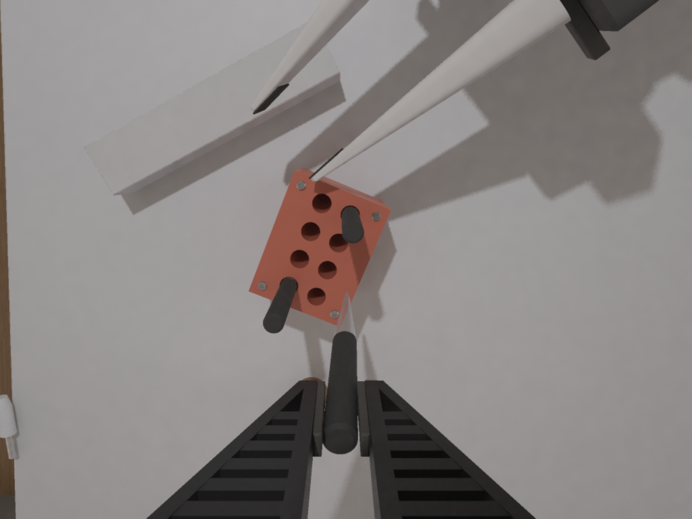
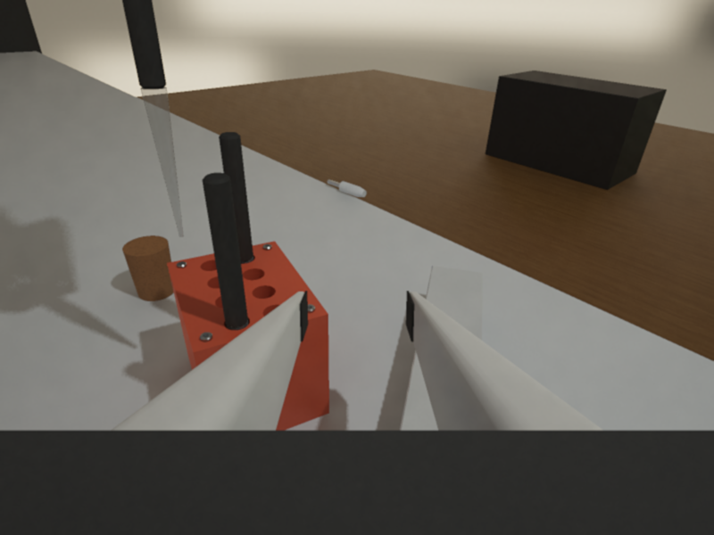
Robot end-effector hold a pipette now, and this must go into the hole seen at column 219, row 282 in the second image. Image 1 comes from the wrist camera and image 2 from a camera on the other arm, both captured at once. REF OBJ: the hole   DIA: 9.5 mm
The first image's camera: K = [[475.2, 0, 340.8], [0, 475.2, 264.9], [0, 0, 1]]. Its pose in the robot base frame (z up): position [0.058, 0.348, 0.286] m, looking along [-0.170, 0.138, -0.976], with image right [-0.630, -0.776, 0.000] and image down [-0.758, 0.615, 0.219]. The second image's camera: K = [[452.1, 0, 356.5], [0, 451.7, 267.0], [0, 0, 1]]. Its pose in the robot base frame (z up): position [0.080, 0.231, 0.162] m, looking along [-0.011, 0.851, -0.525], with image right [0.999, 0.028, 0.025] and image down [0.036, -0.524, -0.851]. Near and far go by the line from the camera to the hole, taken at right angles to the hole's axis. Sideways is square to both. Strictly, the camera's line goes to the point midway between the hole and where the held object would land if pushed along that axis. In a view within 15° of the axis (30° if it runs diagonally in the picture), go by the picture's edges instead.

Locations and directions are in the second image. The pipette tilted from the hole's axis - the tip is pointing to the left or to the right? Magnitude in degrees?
left, 0.6°
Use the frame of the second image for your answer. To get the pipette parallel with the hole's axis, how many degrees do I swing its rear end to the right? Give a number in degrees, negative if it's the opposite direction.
-0.6
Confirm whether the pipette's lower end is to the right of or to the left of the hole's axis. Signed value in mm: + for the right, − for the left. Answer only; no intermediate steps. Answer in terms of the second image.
-10.9
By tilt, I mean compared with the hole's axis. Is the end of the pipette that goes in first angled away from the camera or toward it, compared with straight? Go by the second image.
toward
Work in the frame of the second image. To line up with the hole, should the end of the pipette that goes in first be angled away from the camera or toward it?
away
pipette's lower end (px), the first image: (347, 293)
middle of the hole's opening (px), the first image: (327, 270)
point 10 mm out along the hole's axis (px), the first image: (326, 274)
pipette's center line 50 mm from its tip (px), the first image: (344, 337)
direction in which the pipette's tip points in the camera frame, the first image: [0.03, -0.25, 0.97]
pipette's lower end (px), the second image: (181, 236)
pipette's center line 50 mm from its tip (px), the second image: (155, 100)
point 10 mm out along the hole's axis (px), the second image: (215, 261)
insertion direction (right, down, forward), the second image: [-0.03, 0.85, 0.53]
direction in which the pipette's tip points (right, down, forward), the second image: [-0.02, 0.87, 0.49]
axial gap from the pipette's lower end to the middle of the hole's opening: 23.4 mm
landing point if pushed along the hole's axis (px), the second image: (191, 286)
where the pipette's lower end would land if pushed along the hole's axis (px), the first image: (346, 280)
